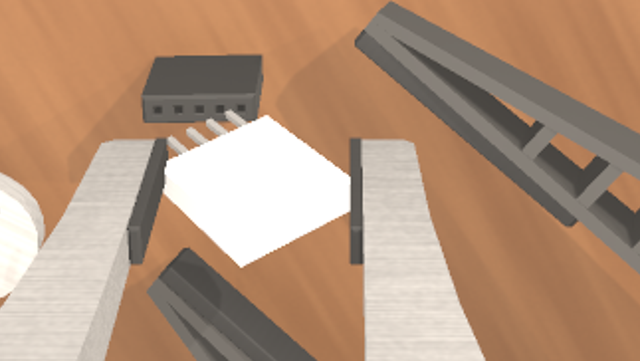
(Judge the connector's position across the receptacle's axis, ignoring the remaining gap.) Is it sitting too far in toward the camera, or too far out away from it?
Too far in toward the camera
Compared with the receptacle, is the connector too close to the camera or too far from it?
Too close
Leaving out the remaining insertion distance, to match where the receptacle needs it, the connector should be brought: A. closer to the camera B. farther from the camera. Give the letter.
B
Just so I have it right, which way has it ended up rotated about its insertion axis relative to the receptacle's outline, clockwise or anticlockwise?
Anticlockwise
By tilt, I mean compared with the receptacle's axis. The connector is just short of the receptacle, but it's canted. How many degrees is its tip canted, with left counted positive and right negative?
+32.2°
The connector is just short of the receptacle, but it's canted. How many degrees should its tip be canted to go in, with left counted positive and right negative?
-32.2°
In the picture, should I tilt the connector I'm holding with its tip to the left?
No
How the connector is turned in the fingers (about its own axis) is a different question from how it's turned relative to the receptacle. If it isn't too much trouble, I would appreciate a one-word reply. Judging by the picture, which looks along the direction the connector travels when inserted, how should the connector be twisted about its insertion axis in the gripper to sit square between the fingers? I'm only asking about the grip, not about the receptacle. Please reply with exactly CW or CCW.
CW
